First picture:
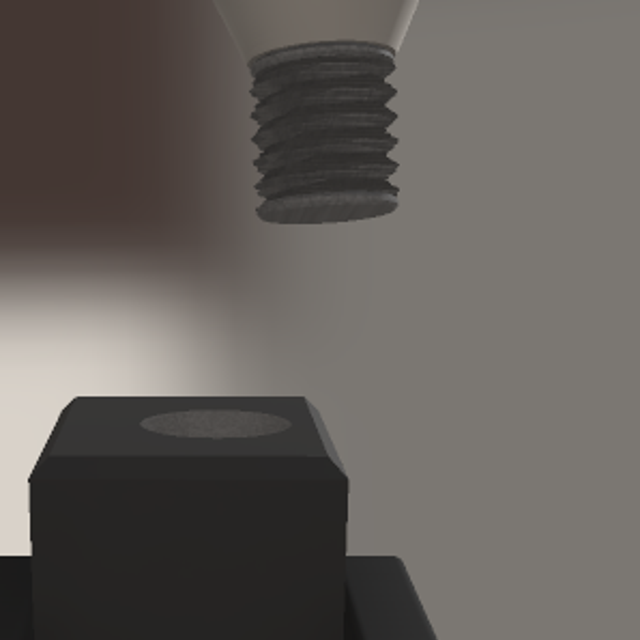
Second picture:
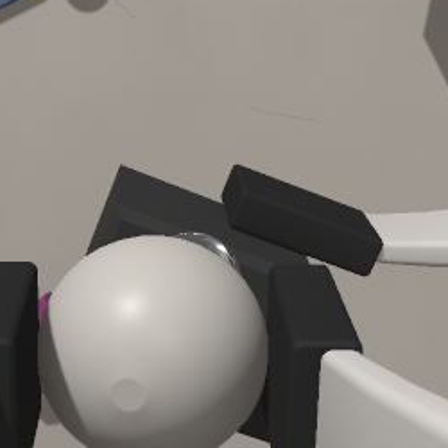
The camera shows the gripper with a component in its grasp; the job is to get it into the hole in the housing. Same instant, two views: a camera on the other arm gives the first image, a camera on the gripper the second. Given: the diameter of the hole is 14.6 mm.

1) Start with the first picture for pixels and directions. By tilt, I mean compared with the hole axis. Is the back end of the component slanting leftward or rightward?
It slants leftward.
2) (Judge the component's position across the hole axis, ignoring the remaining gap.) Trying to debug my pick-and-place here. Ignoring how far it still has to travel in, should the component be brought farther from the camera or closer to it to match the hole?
Closer
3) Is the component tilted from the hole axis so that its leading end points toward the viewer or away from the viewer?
toward
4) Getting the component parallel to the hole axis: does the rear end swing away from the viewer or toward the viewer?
toward
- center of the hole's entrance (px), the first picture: (215, 423)
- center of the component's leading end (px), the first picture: (327, 214)
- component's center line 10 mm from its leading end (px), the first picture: (323, 104)
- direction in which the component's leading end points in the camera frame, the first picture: [0.05, 0.99, 0.15]
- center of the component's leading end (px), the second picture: (194, 277)
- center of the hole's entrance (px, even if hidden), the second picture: (191, 307)
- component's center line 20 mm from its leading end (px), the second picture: (169, 322)
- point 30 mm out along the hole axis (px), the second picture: (196, 380)
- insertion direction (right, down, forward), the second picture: [-0.02, -0.36, 0.93]
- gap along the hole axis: 19 mm
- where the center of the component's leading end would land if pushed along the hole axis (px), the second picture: (191, 239)
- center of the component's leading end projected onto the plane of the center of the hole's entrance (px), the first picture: (321, 415)
